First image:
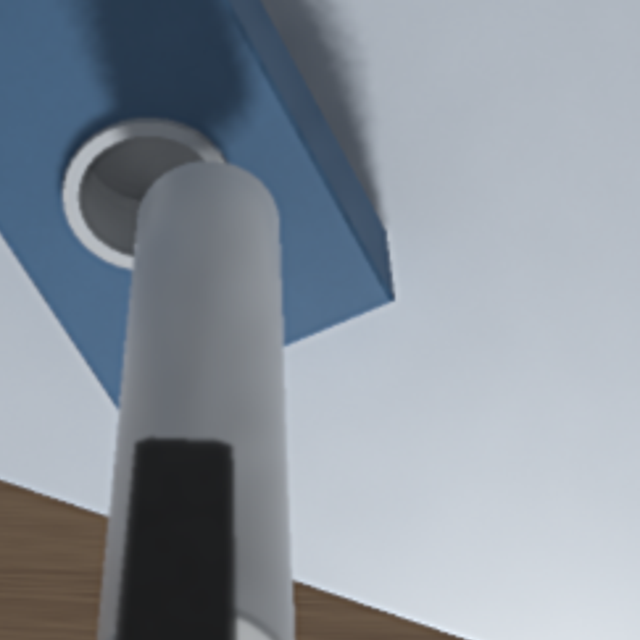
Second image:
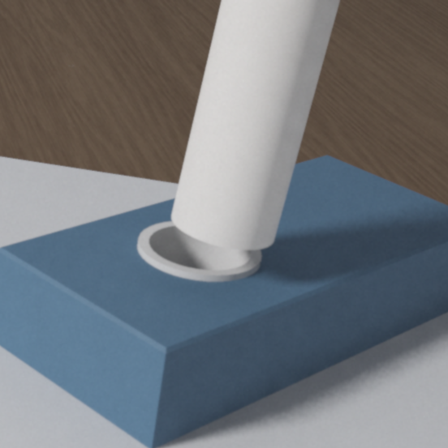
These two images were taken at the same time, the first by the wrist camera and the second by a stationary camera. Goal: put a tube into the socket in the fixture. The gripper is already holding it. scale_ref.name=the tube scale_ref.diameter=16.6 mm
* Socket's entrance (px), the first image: (149, 198)
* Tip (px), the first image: (208, 226)
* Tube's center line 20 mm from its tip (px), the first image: (205, 306)
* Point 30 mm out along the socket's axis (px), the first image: (142, 338)
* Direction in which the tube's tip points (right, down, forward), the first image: [0.03, -0.52, 0.85]
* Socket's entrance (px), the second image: (199, 246)
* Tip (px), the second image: (222, 227)
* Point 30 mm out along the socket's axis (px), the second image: (227, 72)
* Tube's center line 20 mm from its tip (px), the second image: (253, 107)
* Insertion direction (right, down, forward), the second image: [-0.11, 0.88, 0.46]
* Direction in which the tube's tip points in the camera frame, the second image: [-0.19, 0.89, 0.42]
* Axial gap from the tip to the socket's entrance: 6.9 mm
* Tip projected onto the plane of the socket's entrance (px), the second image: (216, 266)
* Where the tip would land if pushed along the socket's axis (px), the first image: (208, 196)

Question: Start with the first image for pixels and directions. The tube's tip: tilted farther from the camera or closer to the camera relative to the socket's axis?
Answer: Farther

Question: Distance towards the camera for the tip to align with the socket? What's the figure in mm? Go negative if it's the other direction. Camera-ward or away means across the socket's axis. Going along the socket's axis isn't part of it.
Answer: -0.5

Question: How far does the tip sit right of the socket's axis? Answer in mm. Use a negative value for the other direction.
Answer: 7.1

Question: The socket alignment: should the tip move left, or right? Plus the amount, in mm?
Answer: 7.1 mm left

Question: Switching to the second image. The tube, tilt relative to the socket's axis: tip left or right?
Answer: Left

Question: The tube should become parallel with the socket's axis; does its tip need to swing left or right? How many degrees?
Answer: 5° right
